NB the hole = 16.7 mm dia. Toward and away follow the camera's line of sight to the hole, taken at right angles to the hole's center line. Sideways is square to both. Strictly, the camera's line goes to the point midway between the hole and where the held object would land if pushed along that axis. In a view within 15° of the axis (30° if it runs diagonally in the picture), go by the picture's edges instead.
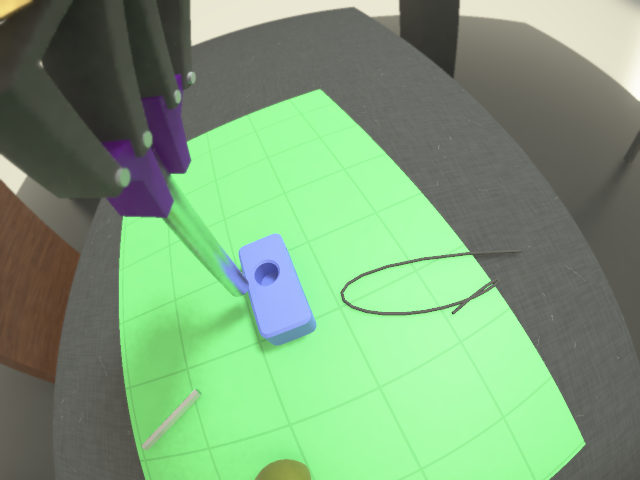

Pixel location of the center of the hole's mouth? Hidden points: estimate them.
(265, 272)
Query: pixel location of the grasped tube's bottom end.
(238, 286)
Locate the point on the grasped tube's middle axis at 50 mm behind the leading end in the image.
(202, 244)
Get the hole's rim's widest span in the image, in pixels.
25 px
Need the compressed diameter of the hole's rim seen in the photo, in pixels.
21 px
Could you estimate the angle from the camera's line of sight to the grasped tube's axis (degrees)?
33°
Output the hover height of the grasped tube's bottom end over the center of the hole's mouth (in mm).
6.3 mm
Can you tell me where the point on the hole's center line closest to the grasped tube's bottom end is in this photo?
(262, 268)
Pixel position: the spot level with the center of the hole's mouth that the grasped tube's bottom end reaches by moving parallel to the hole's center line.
(242, 290)
